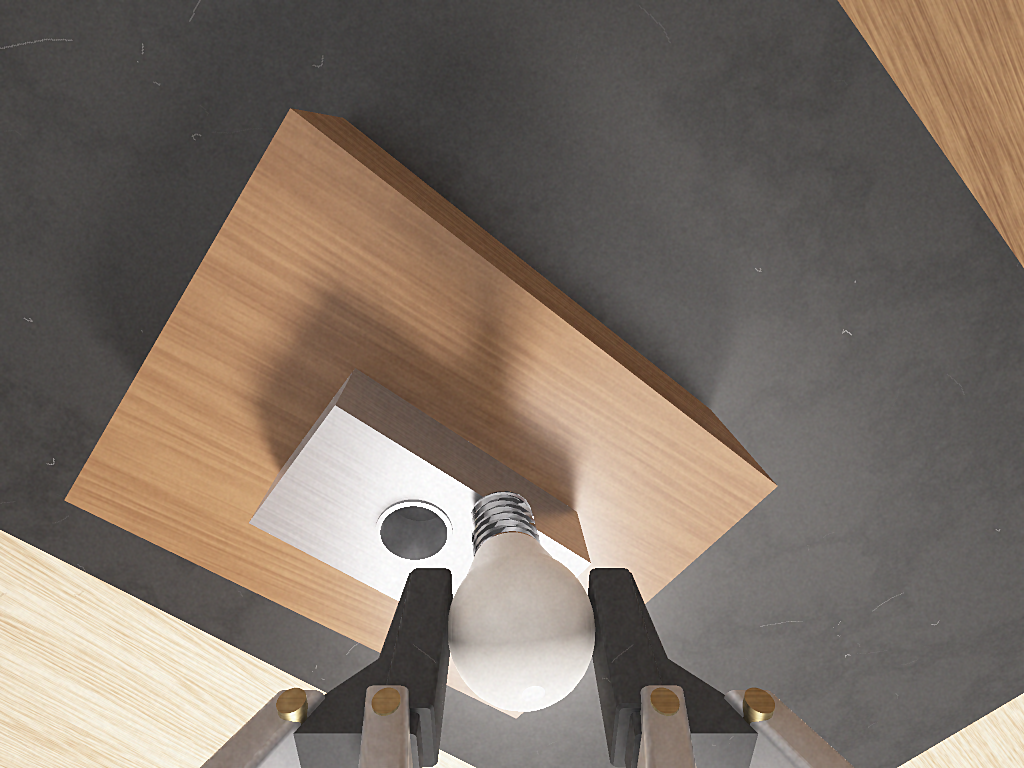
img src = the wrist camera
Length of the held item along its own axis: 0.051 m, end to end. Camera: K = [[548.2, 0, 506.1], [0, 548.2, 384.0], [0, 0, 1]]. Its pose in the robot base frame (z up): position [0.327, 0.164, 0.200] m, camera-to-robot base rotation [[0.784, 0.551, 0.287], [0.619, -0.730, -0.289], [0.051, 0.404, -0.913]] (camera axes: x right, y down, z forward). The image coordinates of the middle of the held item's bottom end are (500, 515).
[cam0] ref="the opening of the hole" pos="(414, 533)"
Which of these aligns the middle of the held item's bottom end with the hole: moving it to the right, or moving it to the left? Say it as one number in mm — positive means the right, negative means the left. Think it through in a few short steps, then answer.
Leading end at (500, 515), hole at (414, 533)
Gap along the axis ≈ 0.8 mm
Pushed straight in, it lands at (500, 513)
Its miss has a component of 85.5 px to the right
Scale that way ≈ 3.75 px/mm
Offset = 85.5 / 3.75 = 22.8 mm
Answer: -22.8
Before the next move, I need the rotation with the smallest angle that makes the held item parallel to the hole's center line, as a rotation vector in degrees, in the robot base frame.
[2, -4, 0]
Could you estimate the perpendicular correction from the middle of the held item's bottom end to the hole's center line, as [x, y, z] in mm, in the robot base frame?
[-14.7, -18.9, 0.0]
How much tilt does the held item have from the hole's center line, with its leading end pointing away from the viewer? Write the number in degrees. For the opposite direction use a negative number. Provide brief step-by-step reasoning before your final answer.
Leading end at (500, 515)
50 mm back along its center line: (532, 689)
If it were straight, that would be at (512, 686)
The difference has a component of 3.3 px away from the viewer
At about 3.82 px/mm, that's 3.3 / 3.82 = 0.9 mm
Its back end leans asin(0.9 / 50) = 1° that way, so its leading end points toward the viewer
Answer: -1
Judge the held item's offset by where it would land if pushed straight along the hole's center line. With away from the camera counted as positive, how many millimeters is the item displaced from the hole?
-7.5 mm
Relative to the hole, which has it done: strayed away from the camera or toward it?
toward
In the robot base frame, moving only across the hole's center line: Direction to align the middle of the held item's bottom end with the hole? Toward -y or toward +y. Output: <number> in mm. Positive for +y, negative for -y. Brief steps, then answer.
Move to the right ≈ -22.8 mm, along [0.83, 0.56, 0.00]
Move away from the viewer ≈ 7.5 mm, along [0.56, -0.83, 0.00]
y: -22.8 × 0.56 + 7.5 × -0.83 = -19.0 mm
Answer: -19.0
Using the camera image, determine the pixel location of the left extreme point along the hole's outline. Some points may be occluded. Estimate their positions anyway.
(380, 532)
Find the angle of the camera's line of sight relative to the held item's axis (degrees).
39
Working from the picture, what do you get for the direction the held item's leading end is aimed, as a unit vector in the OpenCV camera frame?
[-0.13, -0.42, 0.90]
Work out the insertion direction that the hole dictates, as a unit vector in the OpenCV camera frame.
[-0.05, -0.40, 0.91]
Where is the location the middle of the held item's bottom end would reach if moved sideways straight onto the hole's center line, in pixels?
(413, 535)
